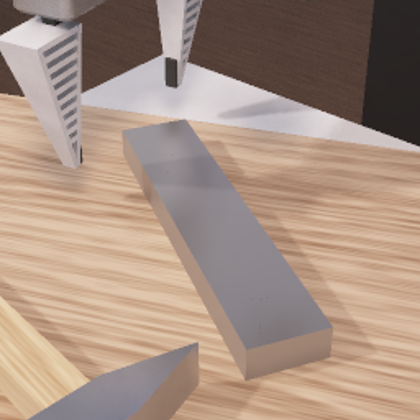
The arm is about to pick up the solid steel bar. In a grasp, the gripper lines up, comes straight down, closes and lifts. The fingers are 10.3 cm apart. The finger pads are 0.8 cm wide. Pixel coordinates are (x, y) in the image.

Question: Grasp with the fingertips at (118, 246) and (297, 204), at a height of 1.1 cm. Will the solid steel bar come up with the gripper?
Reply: Yes
